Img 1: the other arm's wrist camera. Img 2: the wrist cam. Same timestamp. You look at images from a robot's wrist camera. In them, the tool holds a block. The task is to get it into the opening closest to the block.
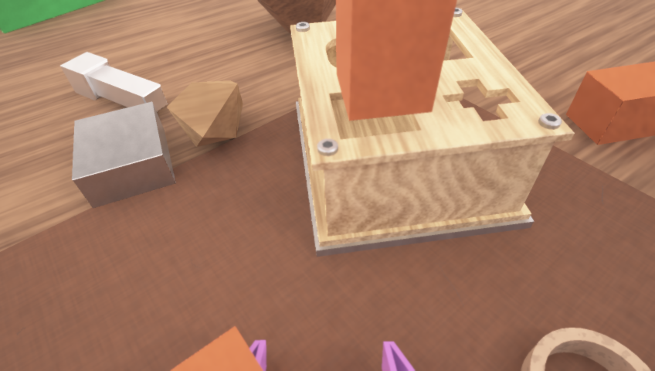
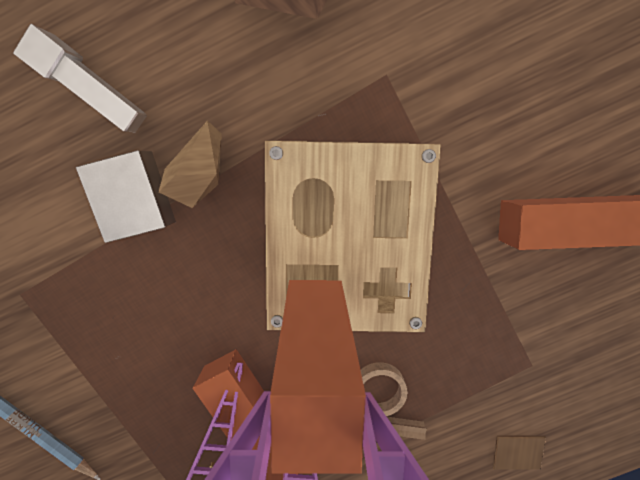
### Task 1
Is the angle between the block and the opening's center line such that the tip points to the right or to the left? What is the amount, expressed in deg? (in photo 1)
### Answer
1° left
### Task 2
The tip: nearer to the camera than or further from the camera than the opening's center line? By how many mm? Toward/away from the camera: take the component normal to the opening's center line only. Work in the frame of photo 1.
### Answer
3.5 mm nearer
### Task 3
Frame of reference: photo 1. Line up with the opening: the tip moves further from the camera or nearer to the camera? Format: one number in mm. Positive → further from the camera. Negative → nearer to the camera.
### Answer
3.5
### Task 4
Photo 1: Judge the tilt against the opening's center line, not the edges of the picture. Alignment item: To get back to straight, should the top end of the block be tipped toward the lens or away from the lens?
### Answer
The top end should be tipped 2° away from the lens.
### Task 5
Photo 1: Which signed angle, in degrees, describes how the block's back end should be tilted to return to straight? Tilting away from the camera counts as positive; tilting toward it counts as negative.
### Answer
+2°
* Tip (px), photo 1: x=381, y=92
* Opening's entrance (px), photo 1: x=372, y=110
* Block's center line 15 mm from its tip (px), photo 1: x=385, y=48
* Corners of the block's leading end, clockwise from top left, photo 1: x=336, y=74, x=409, y=67, x=431, y=112, x=349, y=121
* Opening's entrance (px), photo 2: x=312, y=289
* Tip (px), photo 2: x=314, y=304
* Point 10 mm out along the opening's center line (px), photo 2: x=311, y=296
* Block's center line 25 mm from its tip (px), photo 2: x=315, y=328
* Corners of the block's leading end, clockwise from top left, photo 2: x=289, y=279, x=341, y=280, x=339, y=327, x=289, y=327
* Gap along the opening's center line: 9.6 mm
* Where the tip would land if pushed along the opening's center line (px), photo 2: x=315, y=297
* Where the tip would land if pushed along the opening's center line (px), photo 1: x=379, y=117
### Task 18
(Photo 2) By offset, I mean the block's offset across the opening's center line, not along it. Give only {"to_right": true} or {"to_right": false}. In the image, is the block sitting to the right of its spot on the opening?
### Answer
{"to_right": true}
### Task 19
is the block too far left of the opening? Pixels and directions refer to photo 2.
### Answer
no
